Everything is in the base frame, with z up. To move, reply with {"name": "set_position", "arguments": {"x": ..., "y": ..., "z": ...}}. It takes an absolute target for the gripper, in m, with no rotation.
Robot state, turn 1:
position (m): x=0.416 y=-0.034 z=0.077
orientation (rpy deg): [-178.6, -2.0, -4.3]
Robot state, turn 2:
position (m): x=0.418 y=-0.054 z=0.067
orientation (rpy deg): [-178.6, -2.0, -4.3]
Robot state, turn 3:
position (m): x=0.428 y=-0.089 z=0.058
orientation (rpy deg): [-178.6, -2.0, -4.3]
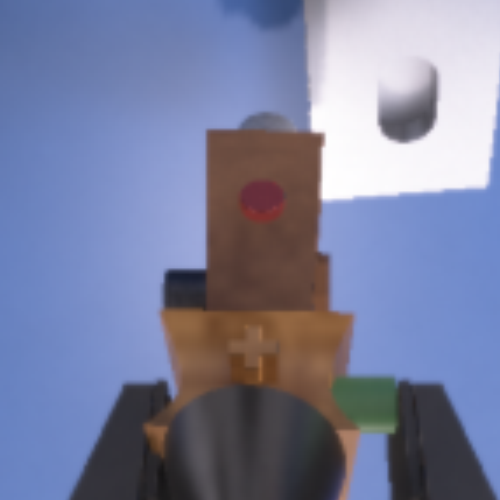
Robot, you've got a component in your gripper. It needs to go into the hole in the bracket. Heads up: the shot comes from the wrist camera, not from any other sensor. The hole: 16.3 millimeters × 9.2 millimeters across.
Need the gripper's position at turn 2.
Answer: x=0.418 y=-0.054 z=0.067
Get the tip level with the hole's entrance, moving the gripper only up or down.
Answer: {"name": "set_position", "arguments": {"x": 0.428, "y": -0.089, "z": 0.051}}
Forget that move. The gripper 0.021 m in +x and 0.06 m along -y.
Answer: {"name": "set_position", "arguments": {"x": 0.449, "y": -0.149, "z": 0.058}}
